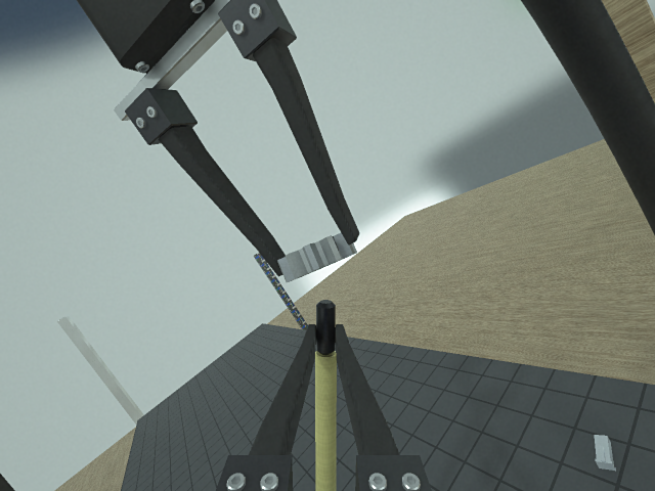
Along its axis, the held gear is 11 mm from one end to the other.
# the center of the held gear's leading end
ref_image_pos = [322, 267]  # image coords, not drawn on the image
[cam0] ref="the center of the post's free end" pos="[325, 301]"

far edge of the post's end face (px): [325, 299]
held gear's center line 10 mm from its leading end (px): [314, 248]
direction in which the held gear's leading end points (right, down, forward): [0.39, 0.92, -0.08]
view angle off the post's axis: 72°
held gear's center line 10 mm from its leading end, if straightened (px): [322, 247]
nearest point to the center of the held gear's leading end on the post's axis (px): [325, 262]
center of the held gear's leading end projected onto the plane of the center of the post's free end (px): [322, 309]
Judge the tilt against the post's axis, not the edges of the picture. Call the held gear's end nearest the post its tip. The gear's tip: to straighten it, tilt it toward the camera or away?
Away, by 13°.
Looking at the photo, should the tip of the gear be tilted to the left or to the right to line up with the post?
To the left.
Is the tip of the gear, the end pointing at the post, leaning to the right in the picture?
Yes
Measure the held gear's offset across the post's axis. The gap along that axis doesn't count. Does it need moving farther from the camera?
Yes.
